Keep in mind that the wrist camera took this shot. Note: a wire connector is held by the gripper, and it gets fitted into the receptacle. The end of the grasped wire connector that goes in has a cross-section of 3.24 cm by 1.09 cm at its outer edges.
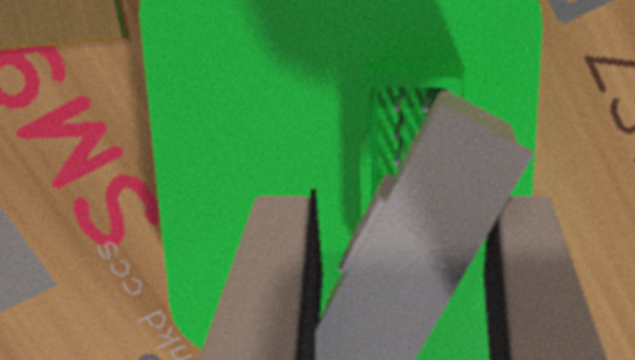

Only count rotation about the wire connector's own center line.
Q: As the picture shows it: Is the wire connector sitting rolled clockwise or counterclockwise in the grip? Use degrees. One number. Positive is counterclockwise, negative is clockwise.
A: -28
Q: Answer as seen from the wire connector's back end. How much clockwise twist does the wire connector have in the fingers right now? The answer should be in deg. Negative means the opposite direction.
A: 28
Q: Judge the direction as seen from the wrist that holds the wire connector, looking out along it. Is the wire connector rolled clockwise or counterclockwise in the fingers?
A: Clockwise
